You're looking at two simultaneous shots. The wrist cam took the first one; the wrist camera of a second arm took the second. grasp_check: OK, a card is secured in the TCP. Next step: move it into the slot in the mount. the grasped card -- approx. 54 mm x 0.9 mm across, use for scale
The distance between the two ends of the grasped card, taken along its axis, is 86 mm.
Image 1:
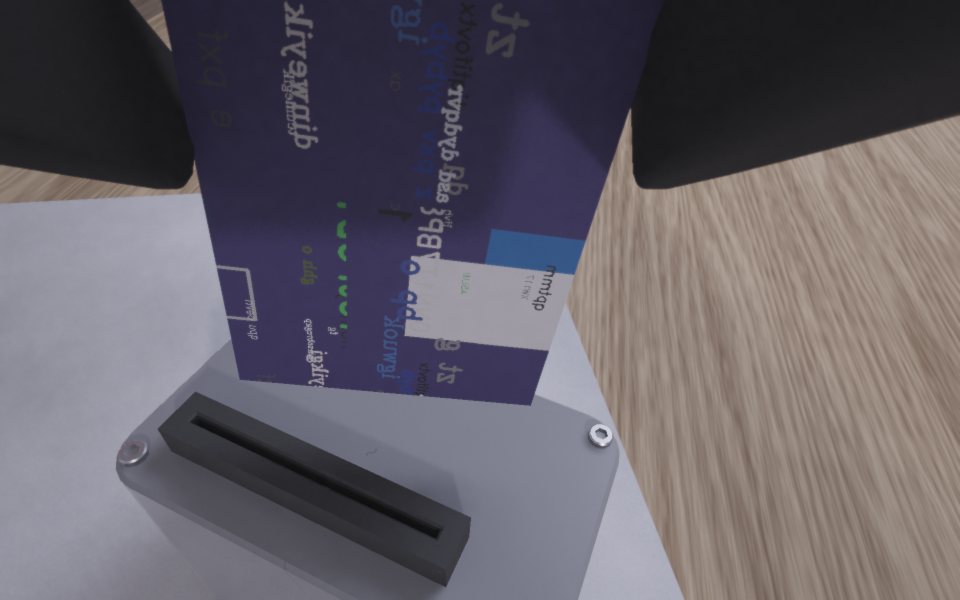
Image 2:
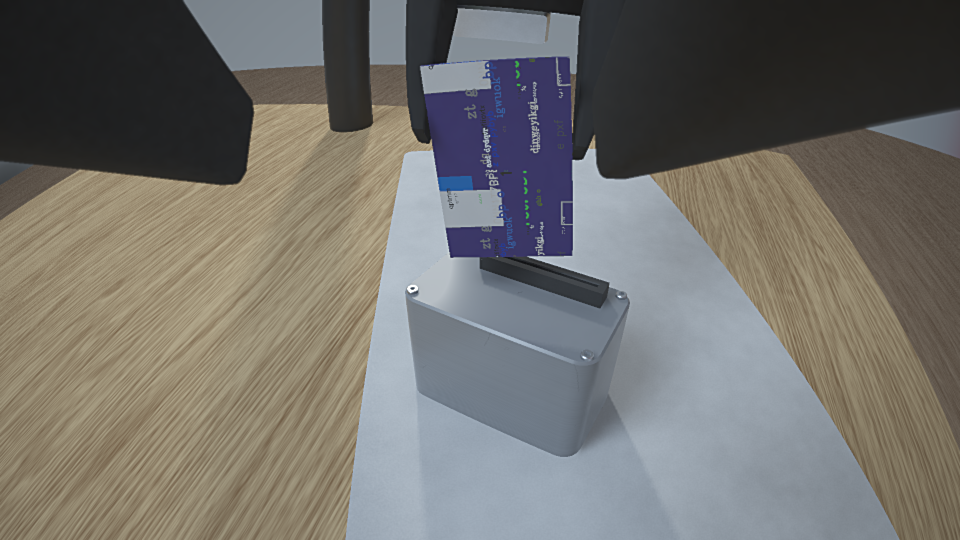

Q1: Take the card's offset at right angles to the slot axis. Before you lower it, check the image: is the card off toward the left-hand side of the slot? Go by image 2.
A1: Yes
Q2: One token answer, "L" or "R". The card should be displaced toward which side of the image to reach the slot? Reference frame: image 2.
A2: R
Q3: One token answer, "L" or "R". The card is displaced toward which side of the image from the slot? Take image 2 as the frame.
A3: L
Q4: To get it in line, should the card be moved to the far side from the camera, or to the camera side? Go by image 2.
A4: To the far side from the camera, 10.2 mm.
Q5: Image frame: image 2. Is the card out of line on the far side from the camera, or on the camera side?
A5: On the camera side, 10.2 mm.
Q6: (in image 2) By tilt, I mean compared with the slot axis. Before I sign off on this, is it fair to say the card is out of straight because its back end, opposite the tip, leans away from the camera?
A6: No
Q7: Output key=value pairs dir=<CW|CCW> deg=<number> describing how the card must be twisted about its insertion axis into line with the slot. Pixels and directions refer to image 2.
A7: dir=CW deg=24
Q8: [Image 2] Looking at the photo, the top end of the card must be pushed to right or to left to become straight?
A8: right
